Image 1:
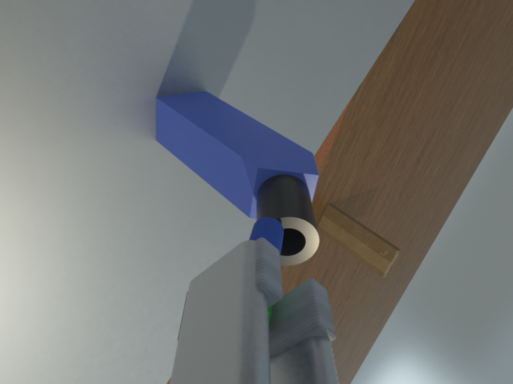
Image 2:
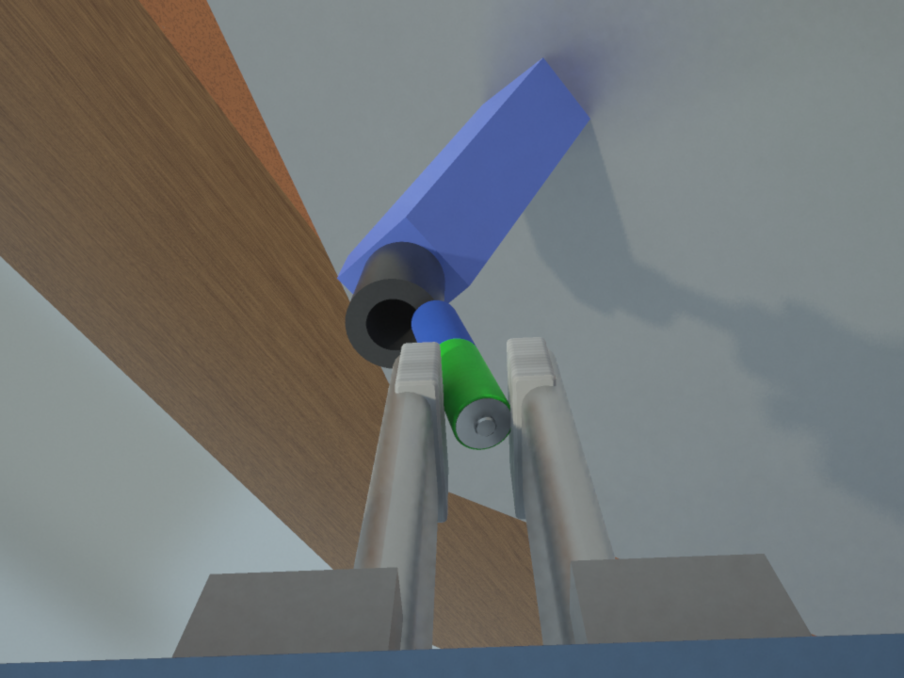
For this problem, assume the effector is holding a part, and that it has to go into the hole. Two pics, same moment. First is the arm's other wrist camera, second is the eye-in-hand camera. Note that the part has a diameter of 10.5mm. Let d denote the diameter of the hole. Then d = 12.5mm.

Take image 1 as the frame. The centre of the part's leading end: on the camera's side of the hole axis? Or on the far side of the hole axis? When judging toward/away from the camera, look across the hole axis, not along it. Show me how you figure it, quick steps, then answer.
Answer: Image 1: tip at [268, 230], hole at [287, 242]
Image 2: tip at [434, 322], hole at [393, 325]
Let g be the gap along the axis, d the offset away from image 1's camera, and s the offset to the right in image 1
s ≈ -6.3 mm
In image 1 it looks -4.6 mm out along the axis: 0.64 g + 0.77 d + 0.03 s = -4.6
In image 2 it looks 8.6 mm across the axis (right is positive): -0.93 d - 0.38 s = 8.6
Solving: g = 1.1 mm, d = -6.7 mm
Answer: camera's side
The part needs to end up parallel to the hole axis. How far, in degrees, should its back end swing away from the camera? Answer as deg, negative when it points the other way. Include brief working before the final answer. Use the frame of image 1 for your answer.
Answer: Tip at [268, 230]
10 mm back along its center line: [264, 245]
If it were straight, that would be at [269, 250]
The difference has a component of 4.3 px towards the camera
At about 2.45 px/mm, that's 4.3 / 2.45 = 1.8 mm
Its back end leans asin(1.8 / 10) = 10° that way, so its tip points away from the camera
Answer: 10
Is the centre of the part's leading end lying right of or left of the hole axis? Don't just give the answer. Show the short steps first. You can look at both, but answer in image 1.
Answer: Tip at [268, 230], hole at [287, 242]
Gap along the axis ≈ 1.2 mm
Pushed straight in, it lands at [268, 228]
Its miss has a component of 18.5 px left
Scale that way ≈ 2.92 px/mm
Offset = 18.5 / 2.92 = 6.3 mm
Answer: left
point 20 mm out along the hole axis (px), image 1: [292, 284]
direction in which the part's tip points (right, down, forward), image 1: [0.14, -0.38, 0.91]
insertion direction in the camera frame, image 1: [0.00, -0.53, 0.85]
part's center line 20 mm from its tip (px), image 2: [453, 360]
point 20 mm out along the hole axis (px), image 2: [385, 364]
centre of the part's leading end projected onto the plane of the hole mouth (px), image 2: [434, 319]
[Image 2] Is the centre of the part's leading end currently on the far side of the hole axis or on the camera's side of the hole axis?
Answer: camera's side
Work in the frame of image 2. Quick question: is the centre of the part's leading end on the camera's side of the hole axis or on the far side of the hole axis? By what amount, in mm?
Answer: 2.7 mm to the camera's side
